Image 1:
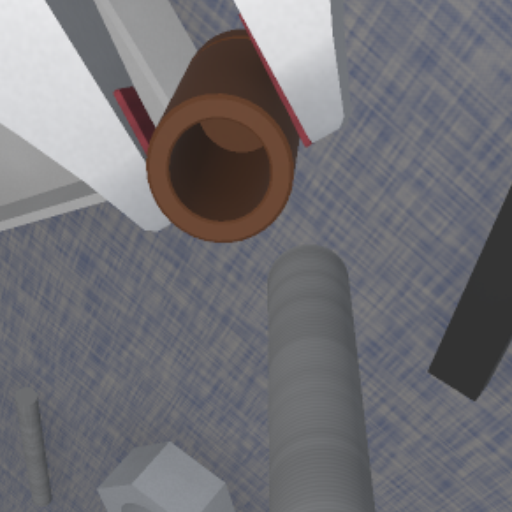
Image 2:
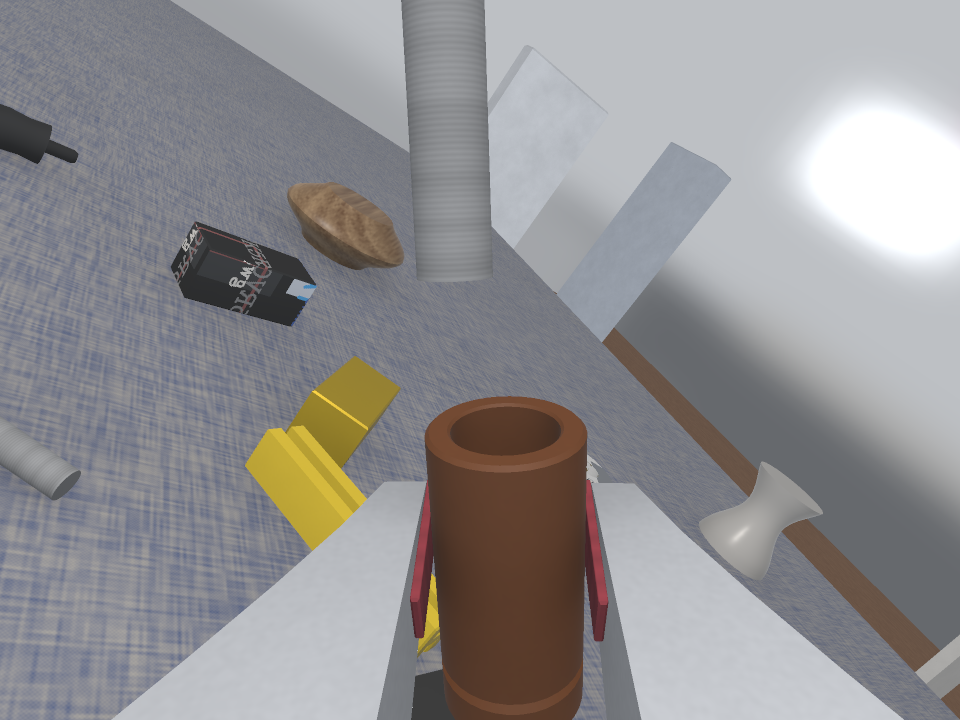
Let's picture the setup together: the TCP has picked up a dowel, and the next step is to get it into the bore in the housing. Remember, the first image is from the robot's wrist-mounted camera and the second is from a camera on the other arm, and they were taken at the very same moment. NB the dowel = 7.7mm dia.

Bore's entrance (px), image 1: (219, 172)
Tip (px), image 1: (308, 281)
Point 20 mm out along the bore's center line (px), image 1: (196, 243)
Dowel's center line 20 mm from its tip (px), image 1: (315, 401)
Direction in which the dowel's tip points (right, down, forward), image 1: [0.00, -0.66, 0.75]
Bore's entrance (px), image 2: (505, 427)
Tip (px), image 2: (455, 277)
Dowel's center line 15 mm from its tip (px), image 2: (448, 120)
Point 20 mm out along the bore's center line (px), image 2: (498, 205)
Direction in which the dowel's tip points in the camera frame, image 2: [0.04, 0.97, 0.22]
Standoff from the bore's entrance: 11.6 mm
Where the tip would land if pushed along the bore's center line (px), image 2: (460, 384)
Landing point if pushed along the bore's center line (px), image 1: (312, 238)
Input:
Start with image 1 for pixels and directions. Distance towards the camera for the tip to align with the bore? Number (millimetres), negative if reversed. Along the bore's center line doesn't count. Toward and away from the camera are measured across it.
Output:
4.6
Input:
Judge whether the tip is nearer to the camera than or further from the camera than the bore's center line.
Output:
Further
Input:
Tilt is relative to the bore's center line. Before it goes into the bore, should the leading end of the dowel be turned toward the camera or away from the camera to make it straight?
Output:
away
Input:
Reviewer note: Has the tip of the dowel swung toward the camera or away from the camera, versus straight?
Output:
The tip has swung 6° toward the camera.
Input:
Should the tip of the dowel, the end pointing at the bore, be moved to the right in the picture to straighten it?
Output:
Yes
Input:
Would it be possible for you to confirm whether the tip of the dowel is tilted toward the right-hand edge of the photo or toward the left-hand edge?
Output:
It is tilted toward the left-hand edge.
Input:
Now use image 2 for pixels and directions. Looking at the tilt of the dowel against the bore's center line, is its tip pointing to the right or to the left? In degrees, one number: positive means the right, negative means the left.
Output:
0
